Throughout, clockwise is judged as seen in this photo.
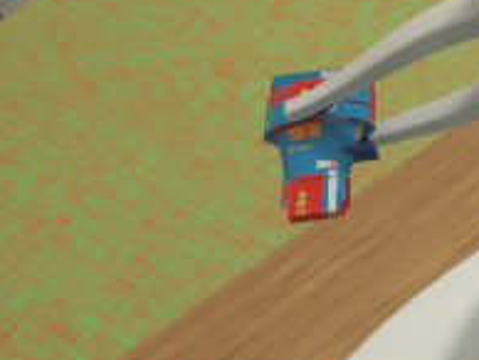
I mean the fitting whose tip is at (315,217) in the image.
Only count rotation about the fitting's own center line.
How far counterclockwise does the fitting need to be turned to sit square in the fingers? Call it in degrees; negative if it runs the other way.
21

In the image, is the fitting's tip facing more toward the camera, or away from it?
Toward

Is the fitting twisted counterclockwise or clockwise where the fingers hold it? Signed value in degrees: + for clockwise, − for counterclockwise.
21
